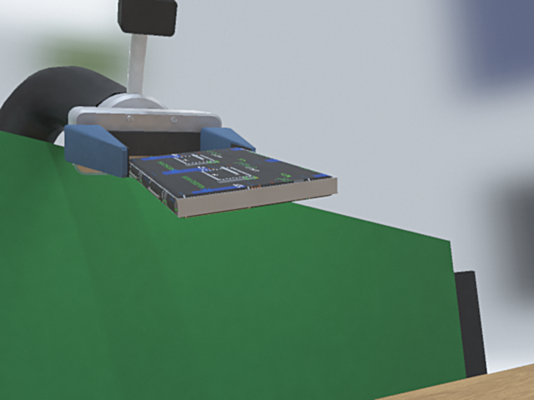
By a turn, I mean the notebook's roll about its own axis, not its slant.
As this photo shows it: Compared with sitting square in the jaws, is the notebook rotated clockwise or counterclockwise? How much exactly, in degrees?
counterclockwise, 6°

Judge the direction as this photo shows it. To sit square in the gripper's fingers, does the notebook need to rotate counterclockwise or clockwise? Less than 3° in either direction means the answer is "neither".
clockwise
